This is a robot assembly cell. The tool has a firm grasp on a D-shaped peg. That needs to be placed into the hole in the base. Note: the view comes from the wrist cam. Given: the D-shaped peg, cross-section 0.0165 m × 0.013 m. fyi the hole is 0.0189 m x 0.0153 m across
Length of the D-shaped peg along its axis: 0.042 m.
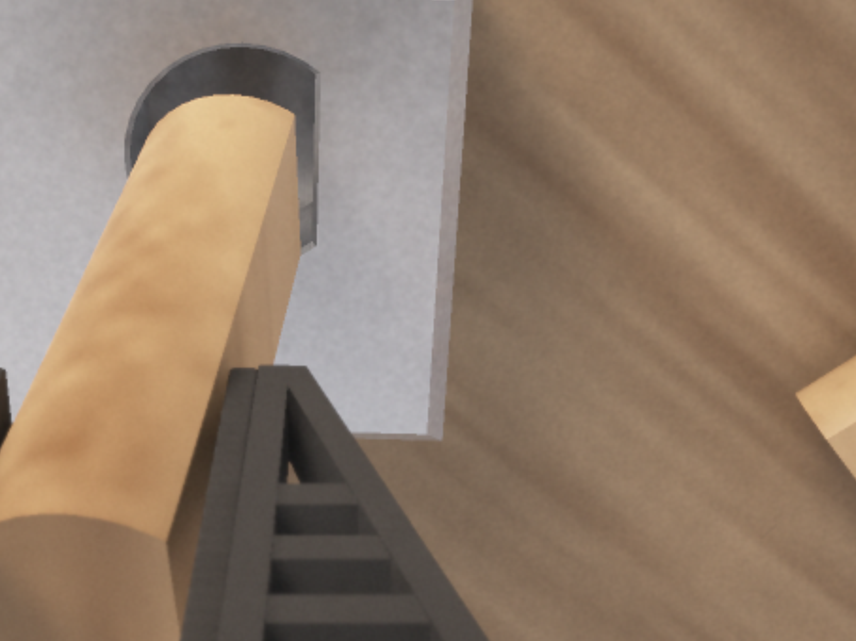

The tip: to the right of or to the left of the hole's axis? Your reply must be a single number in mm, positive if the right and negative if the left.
0.2

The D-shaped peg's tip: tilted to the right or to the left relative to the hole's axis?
right

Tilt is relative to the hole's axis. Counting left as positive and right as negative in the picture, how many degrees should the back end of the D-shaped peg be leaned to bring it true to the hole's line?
-3°

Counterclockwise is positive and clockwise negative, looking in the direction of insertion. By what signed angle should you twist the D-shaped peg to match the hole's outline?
-2°

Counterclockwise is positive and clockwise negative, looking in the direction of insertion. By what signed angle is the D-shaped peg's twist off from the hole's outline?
+2°

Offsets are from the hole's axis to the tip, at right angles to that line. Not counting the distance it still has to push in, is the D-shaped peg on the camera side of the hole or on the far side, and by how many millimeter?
On the far side, 0.9 mm.

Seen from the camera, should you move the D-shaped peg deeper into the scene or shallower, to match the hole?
Shallower

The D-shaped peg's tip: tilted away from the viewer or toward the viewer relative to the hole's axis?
toward

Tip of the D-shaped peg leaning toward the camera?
Yes

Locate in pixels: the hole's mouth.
[242, 159]

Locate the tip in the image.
[240, 183]

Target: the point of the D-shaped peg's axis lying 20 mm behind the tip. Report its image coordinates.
[185, 346]

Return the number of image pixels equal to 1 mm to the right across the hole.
12.1

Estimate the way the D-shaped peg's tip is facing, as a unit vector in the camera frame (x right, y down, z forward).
[0.12, -0.59, 0.80]

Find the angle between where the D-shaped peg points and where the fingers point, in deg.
16

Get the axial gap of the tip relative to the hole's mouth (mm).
3.3

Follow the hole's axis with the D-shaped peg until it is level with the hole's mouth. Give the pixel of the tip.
[243, 170]
